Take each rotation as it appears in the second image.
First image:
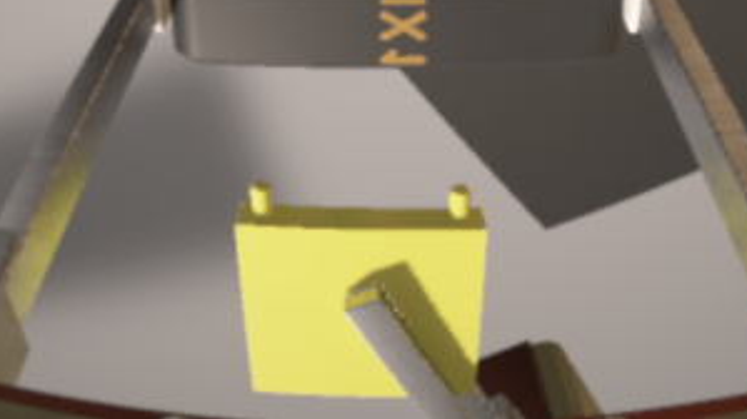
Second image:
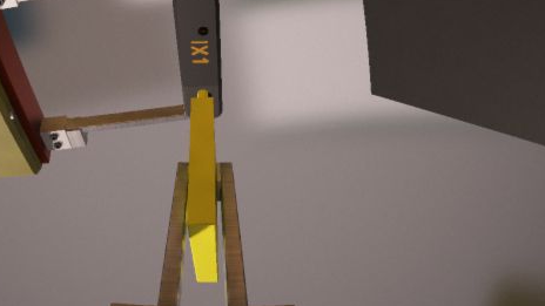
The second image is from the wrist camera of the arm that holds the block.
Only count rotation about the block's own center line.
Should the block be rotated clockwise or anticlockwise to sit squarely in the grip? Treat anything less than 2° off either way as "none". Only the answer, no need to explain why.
Clockwise
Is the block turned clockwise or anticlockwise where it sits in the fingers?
Anticlockwise
